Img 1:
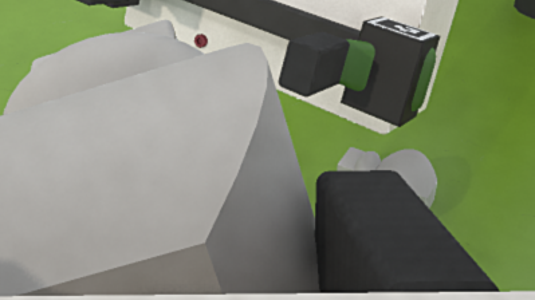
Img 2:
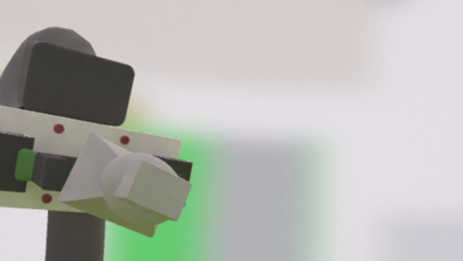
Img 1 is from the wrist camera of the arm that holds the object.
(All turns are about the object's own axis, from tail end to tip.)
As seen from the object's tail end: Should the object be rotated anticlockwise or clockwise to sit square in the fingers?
clockwise

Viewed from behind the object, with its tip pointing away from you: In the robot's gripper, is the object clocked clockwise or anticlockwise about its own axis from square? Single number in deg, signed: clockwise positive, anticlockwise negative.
-17.6

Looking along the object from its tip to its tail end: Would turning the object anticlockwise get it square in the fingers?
yes

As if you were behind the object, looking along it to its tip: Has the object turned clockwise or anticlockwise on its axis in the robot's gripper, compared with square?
anticlockwise
